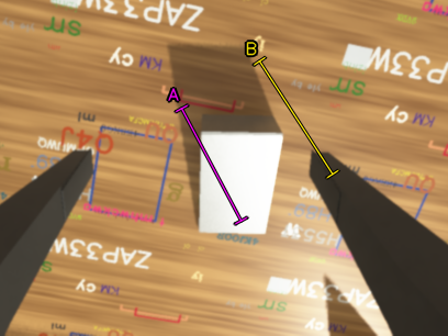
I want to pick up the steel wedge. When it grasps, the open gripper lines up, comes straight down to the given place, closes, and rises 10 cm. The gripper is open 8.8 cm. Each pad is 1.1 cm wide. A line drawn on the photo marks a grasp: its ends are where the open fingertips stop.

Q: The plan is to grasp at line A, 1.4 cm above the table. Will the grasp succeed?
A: No.
